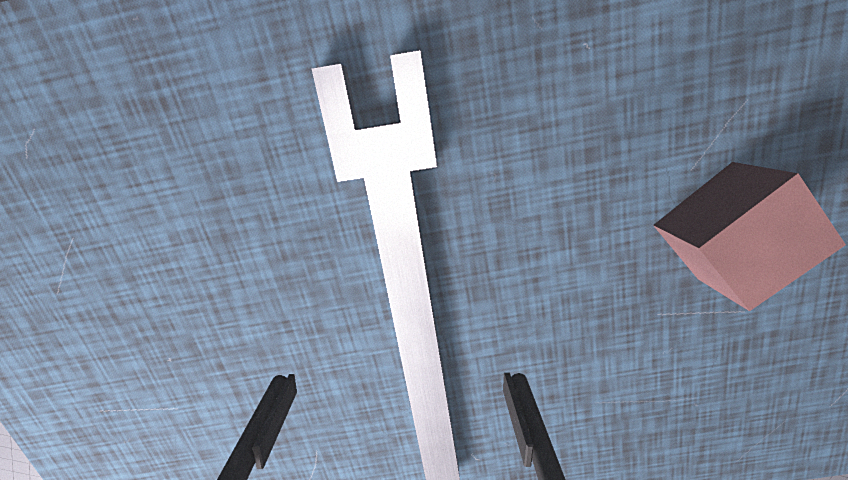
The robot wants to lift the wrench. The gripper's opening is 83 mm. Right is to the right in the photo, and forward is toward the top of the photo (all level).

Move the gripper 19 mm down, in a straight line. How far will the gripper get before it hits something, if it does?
All the way

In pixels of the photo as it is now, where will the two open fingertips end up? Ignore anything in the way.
[309, 353] and [494, 352]
